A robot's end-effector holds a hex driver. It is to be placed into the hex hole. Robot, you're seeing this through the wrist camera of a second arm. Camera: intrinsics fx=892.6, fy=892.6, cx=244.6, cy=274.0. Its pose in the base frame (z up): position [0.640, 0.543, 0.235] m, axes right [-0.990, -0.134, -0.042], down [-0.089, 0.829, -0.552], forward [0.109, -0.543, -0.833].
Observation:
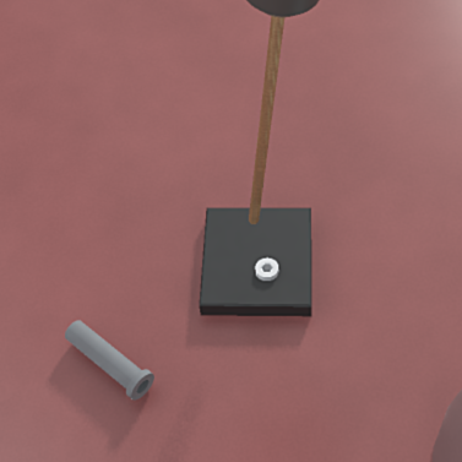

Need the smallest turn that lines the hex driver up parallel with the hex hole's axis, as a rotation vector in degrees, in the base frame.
[0, 6, 0]
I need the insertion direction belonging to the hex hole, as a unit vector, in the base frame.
[0.00, 0.00, -1.00]
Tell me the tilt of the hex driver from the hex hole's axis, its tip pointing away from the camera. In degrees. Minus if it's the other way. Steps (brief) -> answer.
If it were straight, the hex driver would be seen about 37° from end-on
It's seen about 36° from end-on
Its rear end leans 37 - 36 = 1° toward the camera, so its tip points away from the camera
Answer: 1
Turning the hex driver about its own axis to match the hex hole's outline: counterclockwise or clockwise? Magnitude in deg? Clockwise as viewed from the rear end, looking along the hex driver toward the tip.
Hard to tell from this view: probably between 14° clockwise and 21° counterclockwise. I'd look again from closer, or from another side.
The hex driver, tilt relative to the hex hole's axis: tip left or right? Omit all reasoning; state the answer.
left
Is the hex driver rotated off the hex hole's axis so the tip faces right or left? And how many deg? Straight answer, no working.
6° left
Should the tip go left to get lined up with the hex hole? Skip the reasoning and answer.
no
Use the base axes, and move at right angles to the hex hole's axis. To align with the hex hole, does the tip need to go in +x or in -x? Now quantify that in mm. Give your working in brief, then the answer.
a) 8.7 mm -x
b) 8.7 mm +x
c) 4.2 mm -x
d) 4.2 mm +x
Move right ≈ 3.3 mm, along [-0.99, -0.16, 0.00]
Move away from the camera ≈ -6.1 mm, along [0.16, -0.99, 0.00]
x: 3.3 × -0.99 + -6.1 × 0.16 = -4.2 mm
Answer: c
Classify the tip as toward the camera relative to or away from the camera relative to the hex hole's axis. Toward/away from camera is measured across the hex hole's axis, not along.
away
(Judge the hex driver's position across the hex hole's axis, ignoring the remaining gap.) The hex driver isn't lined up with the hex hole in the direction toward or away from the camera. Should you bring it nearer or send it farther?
Nearer
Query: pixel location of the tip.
[253, 220]
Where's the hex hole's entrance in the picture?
[266, 267]
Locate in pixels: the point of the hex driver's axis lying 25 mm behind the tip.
[260, 166]
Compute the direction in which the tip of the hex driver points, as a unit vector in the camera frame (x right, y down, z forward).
[-0.06, 0.54, 0.84]
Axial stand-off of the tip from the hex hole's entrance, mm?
16.0 mm
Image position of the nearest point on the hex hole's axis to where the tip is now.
[265, 237]
